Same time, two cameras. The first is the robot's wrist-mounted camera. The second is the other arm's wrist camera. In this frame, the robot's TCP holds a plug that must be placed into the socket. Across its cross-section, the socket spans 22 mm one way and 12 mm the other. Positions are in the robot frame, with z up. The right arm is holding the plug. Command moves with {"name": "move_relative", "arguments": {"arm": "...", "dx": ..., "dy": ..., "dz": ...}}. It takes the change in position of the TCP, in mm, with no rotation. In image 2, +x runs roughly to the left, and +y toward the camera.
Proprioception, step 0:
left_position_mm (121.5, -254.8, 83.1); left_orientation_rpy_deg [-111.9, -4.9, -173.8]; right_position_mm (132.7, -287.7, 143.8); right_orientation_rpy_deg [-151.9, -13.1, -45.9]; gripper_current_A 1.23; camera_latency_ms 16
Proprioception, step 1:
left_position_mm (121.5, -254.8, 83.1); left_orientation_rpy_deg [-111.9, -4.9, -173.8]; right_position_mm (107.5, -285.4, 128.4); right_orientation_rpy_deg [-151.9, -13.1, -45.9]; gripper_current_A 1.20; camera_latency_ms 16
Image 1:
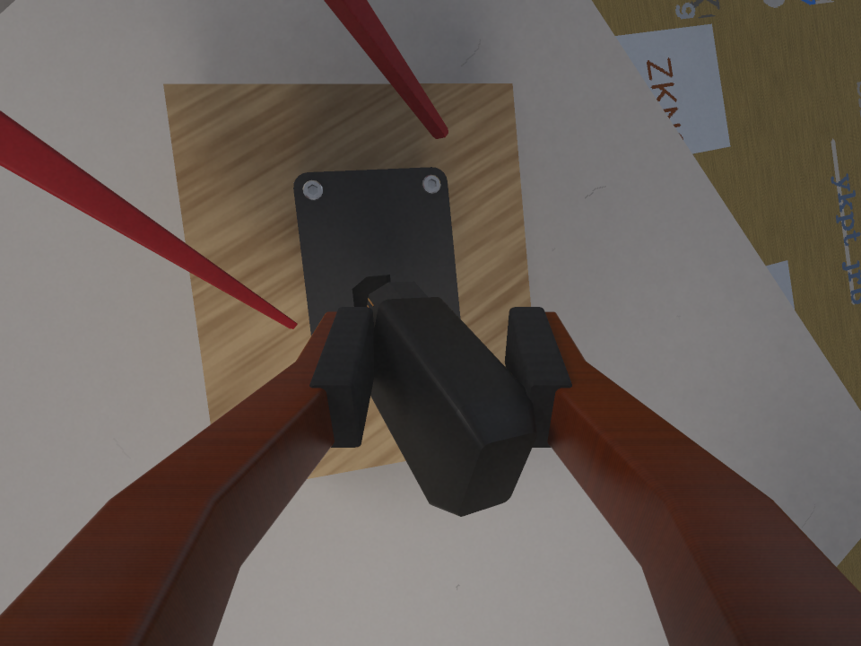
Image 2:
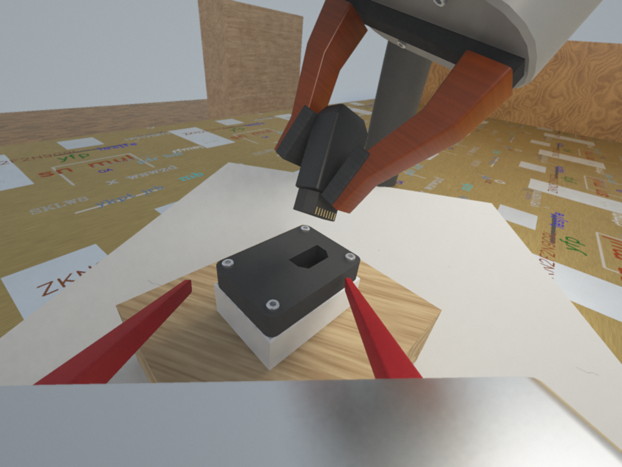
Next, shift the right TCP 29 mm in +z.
{"name": "move_relative", "arguments": {"arm": "right", "dx": 0.0, "dy": 0.0, "dz": 29.0}}

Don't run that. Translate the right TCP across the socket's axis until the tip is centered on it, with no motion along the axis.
{"name": "move_relative", "arguments": {"arm": "right", "dx": 0.2, "dy": 1.1, "dz": 0.0}}
